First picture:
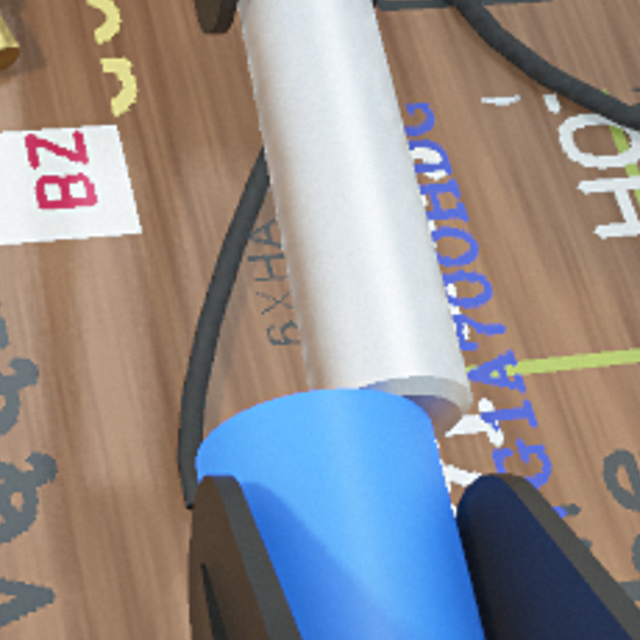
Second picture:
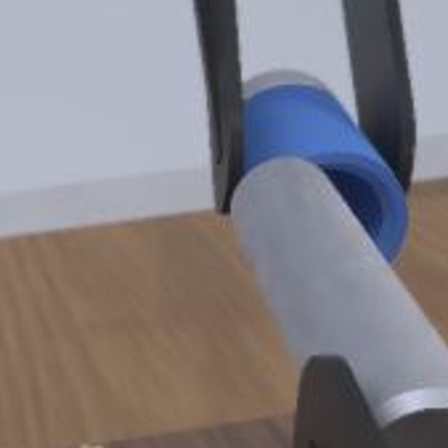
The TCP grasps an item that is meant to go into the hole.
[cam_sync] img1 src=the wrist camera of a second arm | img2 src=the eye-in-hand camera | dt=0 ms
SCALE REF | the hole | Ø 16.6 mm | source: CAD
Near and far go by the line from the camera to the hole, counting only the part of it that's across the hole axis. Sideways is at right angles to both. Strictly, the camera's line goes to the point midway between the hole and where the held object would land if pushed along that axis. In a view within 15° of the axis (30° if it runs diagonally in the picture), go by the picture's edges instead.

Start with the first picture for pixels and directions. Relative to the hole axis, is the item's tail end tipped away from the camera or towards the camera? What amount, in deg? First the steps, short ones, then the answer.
Leading end at [395, 425]
50 mm back along its center line: [313, 50]
If it were straight, that would be at [311, 63]
The difference has a component of 12.3 px towards the camera
At about 6.1 px/mm, that's 12.3 / 6.1 = 2.0 mm
Its tail end leans asin(2.0 / 50) = 2° that way, so its leading end points away from the camera
Final answer: towards, 2°
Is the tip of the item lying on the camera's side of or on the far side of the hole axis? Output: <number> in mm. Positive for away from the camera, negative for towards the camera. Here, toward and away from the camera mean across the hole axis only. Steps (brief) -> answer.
The first picture: leading end at [395, 425], hole at [312, 449]
The second picture: leading end at [280, 204], hole at [328, 227]
Let g be the gap along the axis, d the offset away from the first picture's camera, and s the offset to the right in the first picture
s ≈ 8.3 mm
In the first picture it looks 1.0 mm out along the axis: 0.88 g - 0.47 d + 0.02 s = 1.0
In the second picture it looks -4.3 mm across the axis (right is positive): -0.79 d - 0.61 s = -4.3
Solving: g = 0.4 mm, d = -1.0 mm
Final answer: -1.0
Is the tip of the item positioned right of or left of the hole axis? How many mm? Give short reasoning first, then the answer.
Leading end at [395, 425], hole at [312, 449]
Gap along the axis ≈ 0.4 mm
Pushed straight in, it lands at [396, 429]
Its miss has a component of 86.9 px right
Scale that way ≈ 10.49 px/mm
Offset = 86.9 / 10.49 = 8.3 mm
Final answer: right, 8.3 mm
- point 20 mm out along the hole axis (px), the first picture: [281, 291]
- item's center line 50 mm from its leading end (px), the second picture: [368, 360]
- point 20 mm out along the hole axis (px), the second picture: [360, 286]
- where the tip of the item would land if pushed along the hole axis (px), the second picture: [280, 203]
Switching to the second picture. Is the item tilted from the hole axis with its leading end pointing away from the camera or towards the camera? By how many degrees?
away, 2°
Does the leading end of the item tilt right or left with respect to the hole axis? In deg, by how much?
left, 1°
